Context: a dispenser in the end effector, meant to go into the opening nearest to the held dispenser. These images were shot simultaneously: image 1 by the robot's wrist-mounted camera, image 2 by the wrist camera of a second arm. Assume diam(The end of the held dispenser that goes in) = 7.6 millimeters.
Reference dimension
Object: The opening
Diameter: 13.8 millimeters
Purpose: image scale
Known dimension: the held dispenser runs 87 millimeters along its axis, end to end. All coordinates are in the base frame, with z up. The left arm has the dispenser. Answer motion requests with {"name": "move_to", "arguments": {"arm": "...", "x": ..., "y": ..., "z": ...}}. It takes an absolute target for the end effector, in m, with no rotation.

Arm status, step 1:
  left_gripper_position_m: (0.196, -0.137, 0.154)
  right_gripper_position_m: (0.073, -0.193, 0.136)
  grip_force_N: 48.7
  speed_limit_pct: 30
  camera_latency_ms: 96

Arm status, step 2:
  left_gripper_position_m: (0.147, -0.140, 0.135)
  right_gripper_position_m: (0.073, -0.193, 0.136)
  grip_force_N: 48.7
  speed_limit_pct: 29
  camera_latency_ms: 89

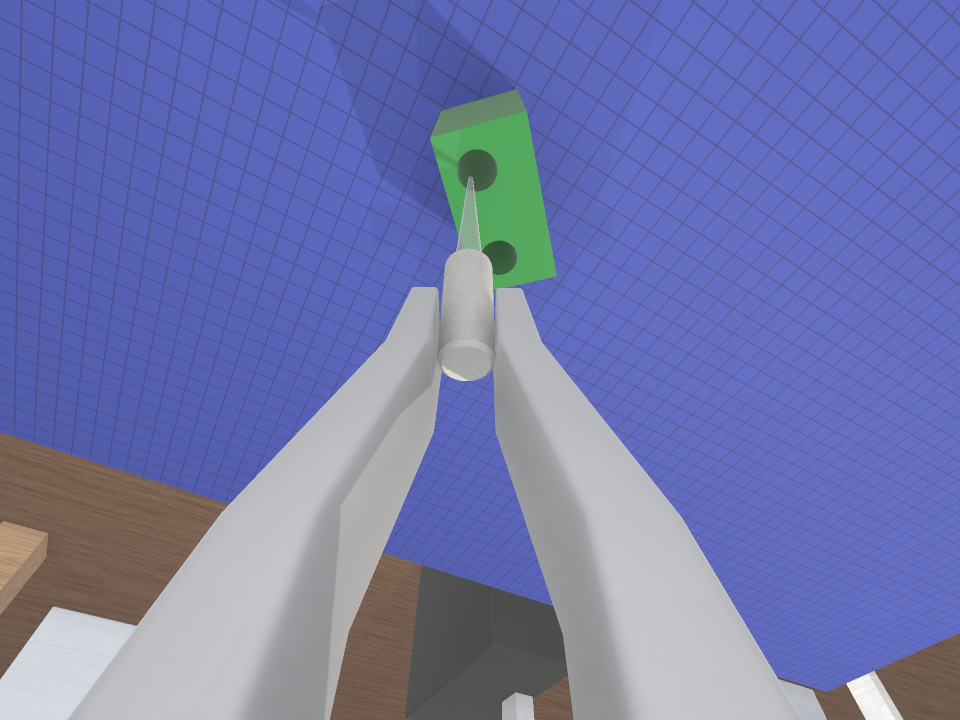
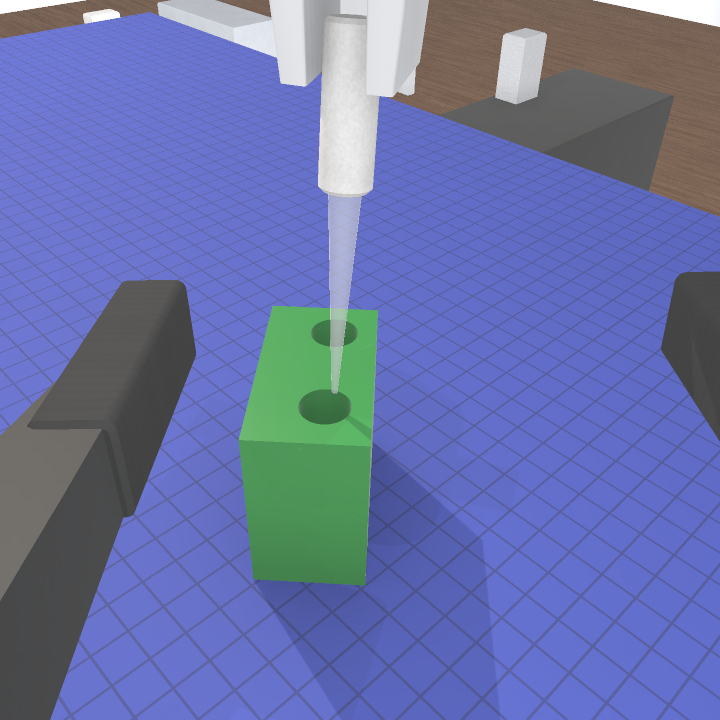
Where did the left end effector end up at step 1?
(0.196, -0.137, 0.154)

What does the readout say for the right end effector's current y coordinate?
-0.193
